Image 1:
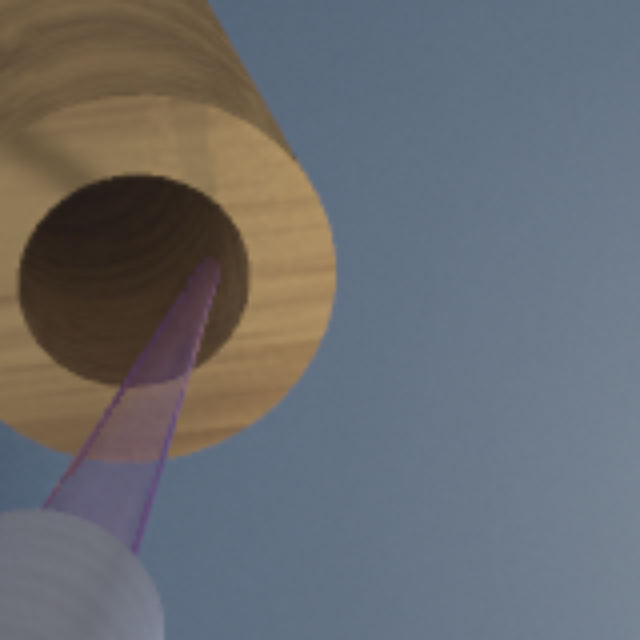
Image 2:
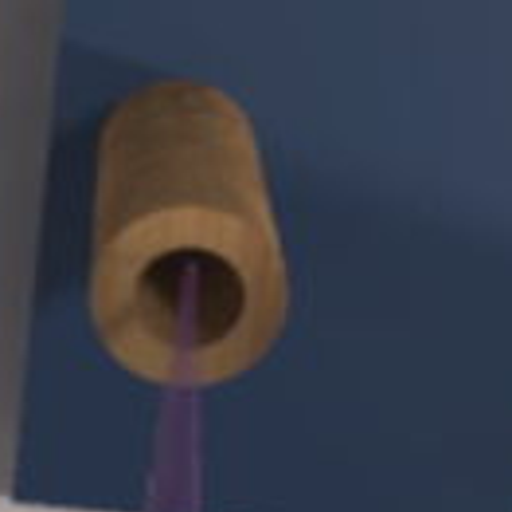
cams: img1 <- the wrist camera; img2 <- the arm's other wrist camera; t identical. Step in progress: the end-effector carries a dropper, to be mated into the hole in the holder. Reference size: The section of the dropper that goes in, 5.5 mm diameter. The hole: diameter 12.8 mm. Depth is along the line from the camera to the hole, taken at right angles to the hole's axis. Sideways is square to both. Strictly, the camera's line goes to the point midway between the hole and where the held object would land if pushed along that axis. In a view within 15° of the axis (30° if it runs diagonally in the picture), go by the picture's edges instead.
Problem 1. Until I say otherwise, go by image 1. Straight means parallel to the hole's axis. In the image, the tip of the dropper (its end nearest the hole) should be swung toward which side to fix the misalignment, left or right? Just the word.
left
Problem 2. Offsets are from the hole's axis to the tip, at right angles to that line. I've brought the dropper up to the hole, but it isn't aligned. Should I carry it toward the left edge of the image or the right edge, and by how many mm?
The left edge, 4 mm
